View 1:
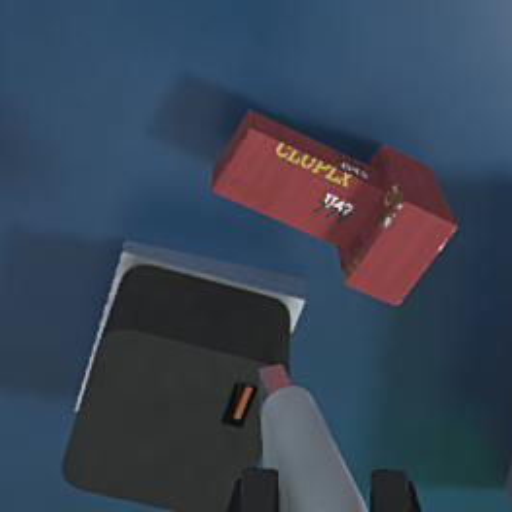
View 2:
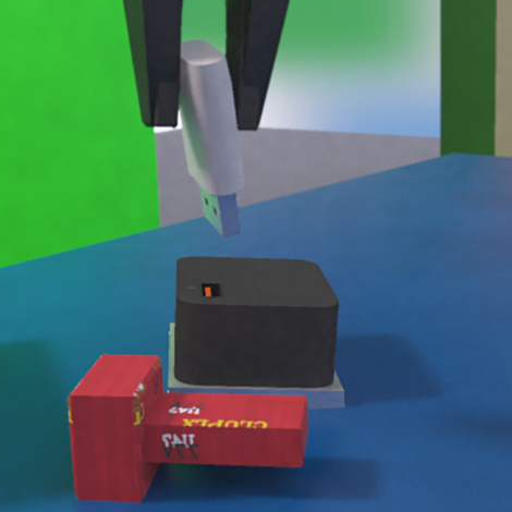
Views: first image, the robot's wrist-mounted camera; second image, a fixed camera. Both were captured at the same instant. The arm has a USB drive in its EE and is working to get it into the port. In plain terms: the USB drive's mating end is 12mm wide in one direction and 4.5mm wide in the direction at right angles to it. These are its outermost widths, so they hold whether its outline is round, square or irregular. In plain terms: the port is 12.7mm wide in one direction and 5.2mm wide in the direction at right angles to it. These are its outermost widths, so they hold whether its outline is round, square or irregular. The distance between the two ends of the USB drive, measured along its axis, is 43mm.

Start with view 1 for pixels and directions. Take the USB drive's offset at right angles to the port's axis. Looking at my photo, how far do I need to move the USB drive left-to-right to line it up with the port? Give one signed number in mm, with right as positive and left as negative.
-6.3 mm
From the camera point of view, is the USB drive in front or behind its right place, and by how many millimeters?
In front, 27.9 mm
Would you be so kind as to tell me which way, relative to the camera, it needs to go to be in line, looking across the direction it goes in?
Away from the camera
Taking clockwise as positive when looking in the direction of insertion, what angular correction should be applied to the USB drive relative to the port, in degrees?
19.1°
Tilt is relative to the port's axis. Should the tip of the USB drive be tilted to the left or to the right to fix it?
The tip should be tilted to the right.
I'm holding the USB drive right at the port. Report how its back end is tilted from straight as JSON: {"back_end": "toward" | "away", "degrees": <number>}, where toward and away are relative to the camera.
{"back_end": "toward", "degrees": 15.0}
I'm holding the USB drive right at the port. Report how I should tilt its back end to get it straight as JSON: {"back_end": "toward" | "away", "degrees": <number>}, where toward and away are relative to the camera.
{"back_end": "away", "degrees": 15.0}
